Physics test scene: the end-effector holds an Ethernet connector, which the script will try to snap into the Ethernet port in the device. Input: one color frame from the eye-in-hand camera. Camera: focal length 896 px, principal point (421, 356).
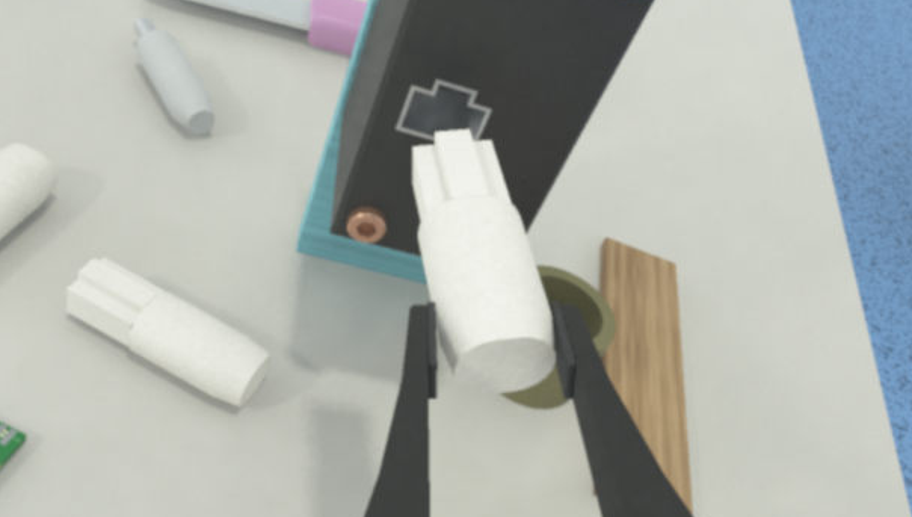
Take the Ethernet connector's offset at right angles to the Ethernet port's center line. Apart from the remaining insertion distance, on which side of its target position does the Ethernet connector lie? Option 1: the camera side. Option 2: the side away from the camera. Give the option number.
1
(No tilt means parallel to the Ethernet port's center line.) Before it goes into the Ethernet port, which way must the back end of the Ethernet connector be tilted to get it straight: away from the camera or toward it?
The back end must be tilted 2° toward the camera.
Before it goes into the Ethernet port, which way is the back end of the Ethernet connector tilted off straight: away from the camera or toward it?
The back end is tilted 2° away from the camera.
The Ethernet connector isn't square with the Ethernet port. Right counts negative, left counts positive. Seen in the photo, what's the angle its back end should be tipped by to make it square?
8°
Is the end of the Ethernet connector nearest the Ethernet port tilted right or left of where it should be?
left
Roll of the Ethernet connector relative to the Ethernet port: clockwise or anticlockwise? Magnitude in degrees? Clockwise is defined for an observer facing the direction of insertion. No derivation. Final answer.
19° anticlockwise
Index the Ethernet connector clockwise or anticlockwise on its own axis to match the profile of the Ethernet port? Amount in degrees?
19° clockwise
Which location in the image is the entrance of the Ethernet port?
(443, 119)
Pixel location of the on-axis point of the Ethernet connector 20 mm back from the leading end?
(475, 252)
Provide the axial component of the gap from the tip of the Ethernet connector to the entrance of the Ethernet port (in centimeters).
1.32
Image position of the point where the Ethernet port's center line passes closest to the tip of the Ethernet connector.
(444, 168)
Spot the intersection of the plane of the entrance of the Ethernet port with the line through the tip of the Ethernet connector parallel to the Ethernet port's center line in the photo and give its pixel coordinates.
(449, 111)
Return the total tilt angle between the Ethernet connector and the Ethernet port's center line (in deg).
8
